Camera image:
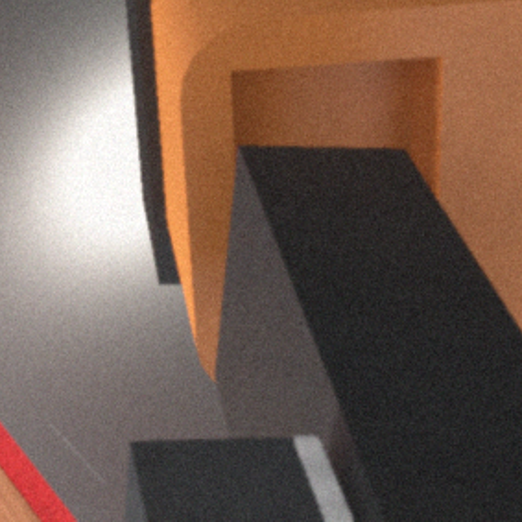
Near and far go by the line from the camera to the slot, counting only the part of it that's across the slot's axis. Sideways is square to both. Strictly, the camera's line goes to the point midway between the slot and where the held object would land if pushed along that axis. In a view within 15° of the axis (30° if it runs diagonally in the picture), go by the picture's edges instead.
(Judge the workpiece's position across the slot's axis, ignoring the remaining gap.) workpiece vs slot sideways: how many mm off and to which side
6.2 mm, left
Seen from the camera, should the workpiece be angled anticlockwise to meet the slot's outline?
Yes
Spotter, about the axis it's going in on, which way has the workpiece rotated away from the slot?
Clockwise
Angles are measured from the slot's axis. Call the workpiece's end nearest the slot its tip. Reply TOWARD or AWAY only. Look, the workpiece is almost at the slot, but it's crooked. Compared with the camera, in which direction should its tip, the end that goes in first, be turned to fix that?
AWAY
